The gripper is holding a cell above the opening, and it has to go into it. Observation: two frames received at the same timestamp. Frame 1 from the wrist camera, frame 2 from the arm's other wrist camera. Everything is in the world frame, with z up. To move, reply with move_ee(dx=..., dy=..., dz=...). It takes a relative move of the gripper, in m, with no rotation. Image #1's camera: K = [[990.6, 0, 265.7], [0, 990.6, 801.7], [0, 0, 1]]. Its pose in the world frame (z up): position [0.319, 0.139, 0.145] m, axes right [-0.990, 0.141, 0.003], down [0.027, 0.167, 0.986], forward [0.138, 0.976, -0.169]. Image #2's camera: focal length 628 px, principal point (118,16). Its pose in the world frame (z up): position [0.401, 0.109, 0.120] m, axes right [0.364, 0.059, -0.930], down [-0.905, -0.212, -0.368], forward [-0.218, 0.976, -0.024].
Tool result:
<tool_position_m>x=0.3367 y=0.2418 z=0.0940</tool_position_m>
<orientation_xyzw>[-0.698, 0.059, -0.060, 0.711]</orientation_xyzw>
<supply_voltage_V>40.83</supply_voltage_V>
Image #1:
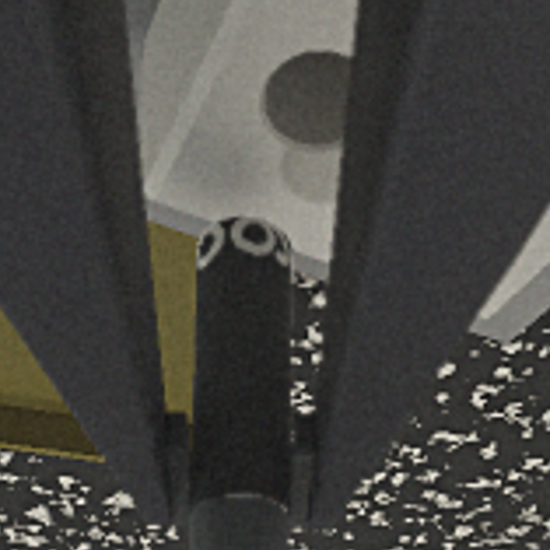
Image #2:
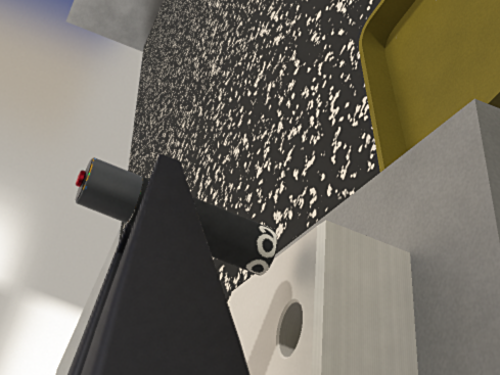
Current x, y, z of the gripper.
x=0.3367 y=0.2418 z=0.0940

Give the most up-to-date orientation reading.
[-0.698, 0.059, -0.060, 0.711]
